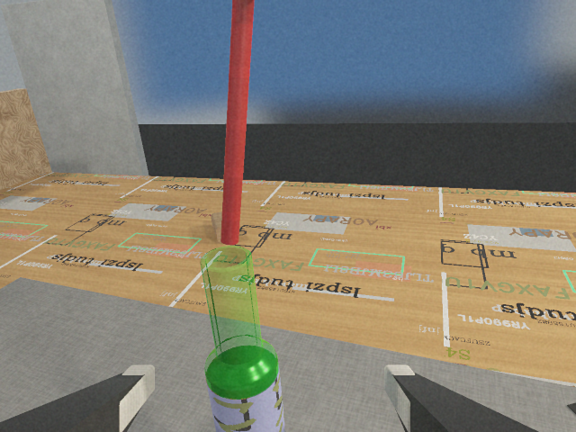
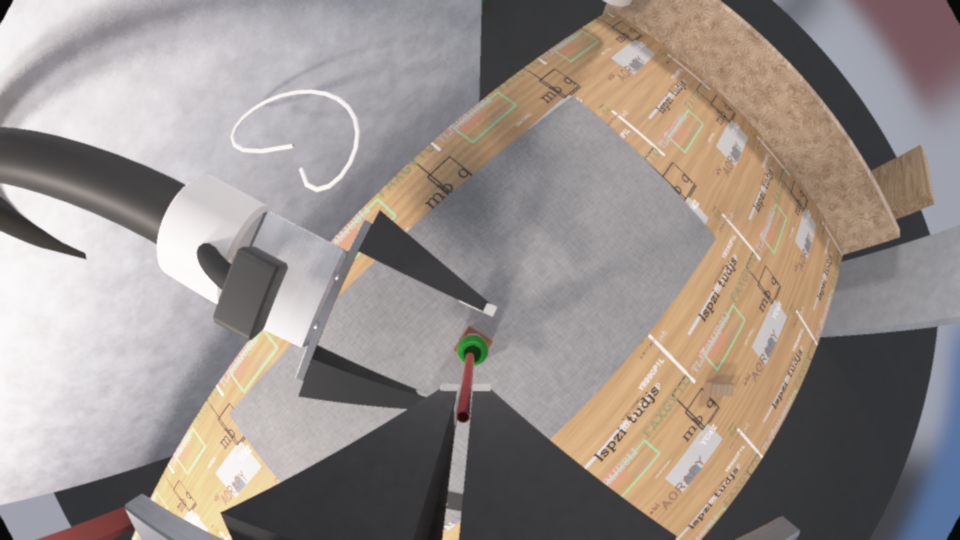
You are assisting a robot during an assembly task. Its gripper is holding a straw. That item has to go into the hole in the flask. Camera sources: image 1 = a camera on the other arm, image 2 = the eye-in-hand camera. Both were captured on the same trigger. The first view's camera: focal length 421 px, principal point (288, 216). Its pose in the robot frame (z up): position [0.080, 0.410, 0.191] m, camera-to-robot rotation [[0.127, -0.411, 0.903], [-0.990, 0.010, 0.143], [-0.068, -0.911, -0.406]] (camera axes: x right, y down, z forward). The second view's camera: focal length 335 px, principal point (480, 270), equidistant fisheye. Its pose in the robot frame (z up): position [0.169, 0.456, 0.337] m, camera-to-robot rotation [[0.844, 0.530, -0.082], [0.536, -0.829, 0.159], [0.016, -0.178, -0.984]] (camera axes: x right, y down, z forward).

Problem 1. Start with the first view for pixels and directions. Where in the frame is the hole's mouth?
(225, 257)
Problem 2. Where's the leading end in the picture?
(229, 241)
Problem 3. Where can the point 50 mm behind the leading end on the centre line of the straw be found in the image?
(241, 34)
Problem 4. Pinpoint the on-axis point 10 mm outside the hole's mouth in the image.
(220, 223)
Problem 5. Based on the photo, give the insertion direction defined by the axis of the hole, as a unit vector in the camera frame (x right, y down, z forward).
[0.07, 0.91, 0.41]
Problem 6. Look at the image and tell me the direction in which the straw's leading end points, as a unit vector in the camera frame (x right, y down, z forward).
[-0.10, 0.93, 0.35]
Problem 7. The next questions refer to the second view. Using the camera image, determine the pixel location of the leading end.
(470, 356)
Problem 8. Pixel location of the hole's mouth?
(472, 354)
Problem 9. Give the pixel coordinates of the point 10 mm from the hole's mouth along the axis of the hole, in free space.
(472, 355)
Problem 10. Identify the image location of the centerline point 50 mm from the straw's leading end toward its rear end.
(466, 385)
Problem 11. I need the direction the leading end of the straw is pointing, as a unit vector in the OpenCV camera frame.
[0.00, 0.00, 1.00]
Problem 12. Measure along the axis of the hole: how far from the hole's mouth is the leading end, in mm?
5.1 mm
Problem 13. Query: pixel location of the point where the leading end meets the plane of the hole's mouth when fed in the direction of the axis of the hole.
(470, 356)
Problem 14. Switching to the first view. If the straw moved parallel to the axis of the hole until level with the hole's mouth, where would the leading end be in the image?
(232, 258)
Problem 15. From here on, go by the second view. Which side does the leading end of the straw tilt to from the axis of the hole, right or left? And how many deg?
right, 1°
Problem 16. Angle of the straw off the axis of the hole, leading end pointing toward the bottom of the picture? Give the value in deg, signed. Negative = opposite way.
-10
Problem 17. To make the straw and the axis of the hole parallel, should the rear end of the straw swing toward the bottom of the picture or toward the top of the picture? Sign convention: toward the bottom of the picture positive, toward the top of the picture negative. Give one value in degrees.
-10
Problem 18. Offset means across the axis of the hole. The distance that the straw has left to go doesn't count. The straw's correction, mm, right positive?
1.4 mm
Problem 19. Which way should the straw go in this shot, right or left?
It should go right.
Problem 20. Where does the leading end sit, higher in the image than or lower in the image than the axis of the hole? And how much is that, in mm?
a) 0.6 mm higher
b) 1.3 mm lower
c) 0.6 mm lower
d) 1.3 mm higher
b
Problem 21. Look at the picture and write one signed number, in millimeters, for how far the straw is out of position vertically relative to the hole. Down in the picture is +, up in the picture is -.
+1.3 mm
